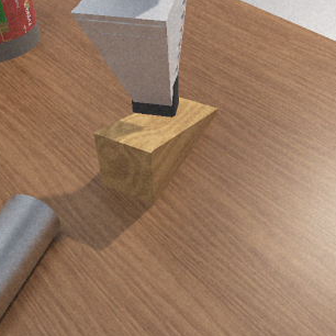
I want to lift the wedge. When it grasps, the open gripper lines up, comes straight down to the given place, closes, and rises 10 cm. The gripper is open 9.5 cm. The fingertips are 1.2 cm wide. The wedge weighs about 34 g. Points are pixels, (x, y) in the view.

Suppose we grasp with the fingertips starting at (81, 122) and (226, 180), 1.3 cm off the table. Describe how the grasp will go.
It's held firmly, and lifts cleanly.
